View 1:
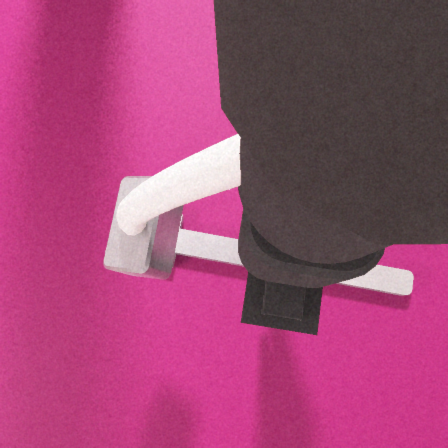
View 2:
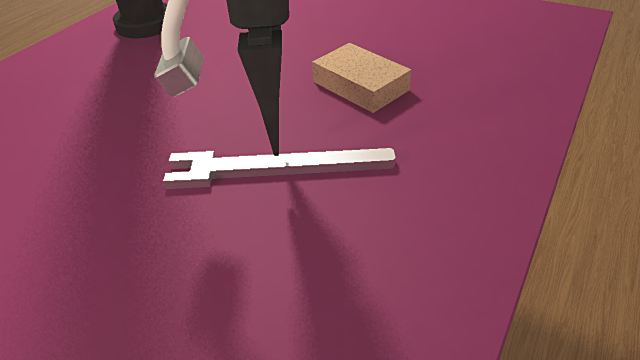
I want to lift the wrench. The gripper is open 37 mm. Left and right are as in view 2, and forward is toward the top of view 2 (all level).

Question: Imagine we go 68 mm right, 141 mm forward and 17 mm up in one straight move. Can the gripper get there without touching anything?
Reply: Yes.
